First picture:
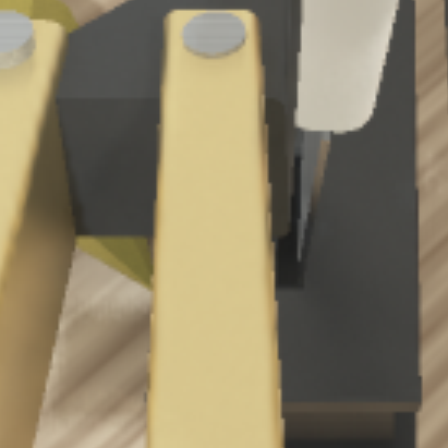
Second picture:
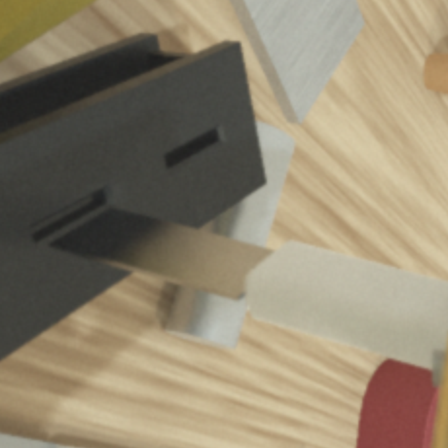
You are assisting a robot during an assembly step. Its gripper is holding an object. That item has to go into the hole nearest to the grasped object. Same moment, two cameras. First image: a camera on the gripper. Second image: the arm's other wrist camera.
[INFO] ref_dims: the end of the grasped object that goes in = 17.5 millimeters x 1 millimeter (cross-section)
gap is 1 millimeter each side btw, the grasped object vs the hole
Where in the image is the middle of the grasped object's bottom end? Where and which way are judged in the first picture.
x=301, y=215
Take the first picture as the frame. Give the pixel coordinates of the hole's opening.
x=288, y=215
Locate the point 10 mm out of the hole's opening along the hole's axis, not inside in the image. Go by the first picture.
x=285, y=186
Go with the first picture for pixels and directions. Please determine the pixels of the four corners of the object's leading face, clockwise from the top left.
x=301, y=158, x=305, y=158, x=302, y=274, x=298, y=274
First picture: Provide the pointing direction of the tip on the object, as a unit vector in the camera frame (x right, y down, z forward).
[-0.11, 0.60, 0.79]
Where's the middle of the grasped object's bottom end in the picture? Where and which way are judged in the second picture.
x=80, y=226
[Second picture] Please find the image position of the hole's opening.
x=74, y=215
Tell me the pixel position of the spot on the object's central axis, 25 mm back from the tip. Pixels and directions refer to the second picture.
x=188, y=255
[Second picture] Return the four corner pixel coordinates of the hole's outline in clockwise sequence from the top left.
x=34, y=229, x=107, y=189, x=111, y=203, x=39, y=243
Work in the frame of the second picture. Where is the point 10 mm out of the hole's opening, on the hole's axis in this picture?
x=115, y=222
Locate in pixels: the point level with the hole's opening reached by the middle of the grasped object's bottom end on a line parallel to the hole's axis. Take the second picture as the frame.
x=75, y=225
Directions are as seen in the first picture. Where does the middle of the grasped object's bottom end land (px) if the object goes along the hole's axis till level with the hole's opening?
x=302, y=219
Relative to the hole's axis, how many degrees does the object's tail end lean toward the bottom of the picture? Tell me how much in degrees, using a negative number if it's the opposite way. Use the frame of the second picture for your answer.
5
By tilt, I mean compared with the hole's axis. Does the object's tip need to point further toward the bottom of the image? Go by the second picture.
Yes
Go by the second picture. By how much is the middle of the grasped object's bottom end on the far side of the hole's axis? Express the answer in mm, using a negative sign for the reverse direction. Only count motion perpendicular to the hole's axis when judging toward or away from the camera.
0.6
